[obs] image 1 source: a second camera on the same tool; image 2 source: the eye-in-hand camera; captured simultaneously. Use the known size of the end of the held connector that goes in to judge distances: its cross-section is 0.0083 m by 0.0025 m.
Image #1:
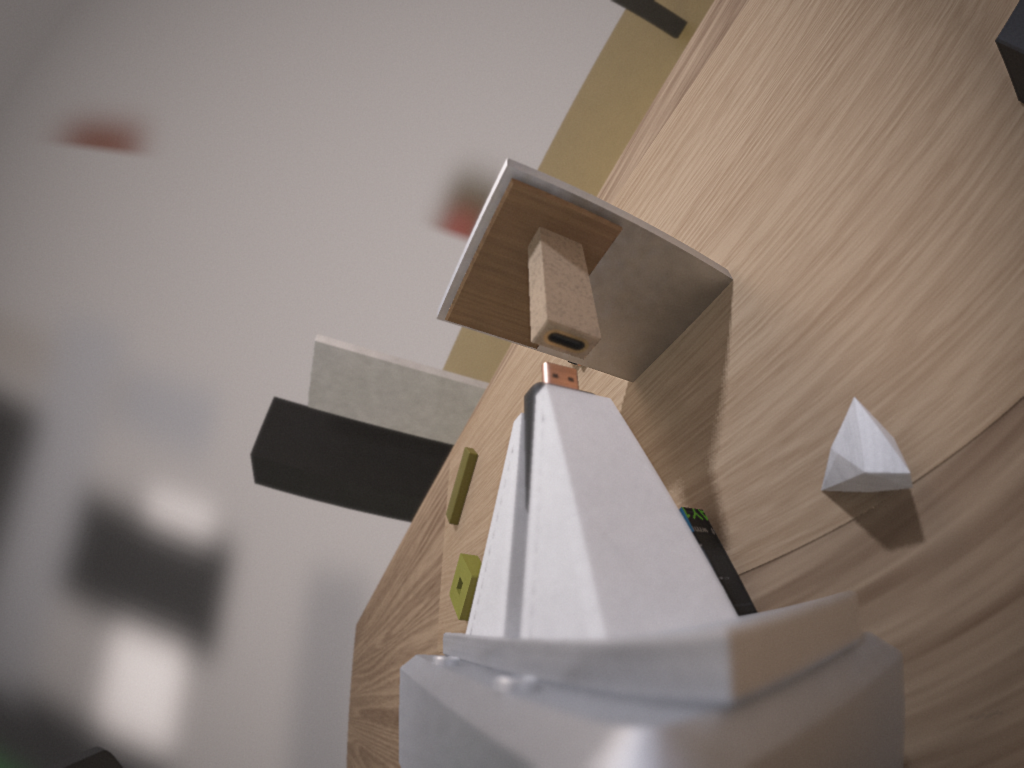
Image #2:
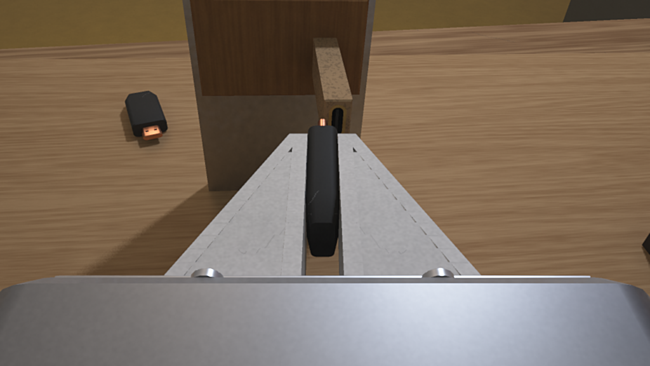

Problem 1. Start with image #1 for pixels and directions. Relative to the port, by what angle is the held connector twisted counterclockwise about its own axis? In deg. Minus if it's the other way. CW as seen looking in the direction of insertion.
3
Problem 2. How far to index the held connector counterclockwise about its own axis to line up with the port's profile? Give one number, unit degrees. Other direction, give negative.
-3
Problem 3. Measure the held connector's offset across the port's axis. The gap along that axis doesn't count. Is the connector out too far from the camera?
Yes
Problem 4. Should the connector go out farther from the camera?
No
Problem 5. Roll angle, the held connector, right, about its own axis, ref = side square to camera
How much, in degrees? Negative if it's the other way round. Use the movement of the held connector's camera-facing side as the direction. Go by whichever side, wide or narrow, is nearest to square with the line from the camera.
29
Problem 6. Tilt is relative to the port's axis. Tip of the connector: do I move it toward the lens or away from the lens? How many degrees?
Away from the lens, 6°
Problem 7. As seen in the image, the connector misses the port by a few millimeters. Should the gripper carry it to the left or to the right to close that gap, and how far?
To the right, 2 mm
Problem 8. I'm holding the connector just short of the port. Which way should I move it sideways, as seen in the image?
Right.
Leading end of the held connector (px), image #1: (559,367)
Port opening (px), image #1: (566,341)
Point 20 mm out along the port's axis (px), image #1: (574,419)
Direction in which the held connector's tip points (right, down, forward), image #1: [0.00, -0.84, 0.55]
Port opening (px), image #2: (337,121)
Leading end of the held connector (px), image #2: (322,131)
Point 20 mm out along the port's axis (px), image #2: (346,168)
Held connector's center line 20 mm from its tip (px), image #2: (322,184)
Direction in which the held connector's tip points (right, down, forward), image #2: [0.00, -0.67, 0.74]
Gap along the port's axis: 0.4 cm
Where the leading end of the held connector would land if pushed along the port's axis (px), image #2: (321,122)
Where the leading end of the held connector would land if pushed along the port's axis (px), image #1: (558,354)
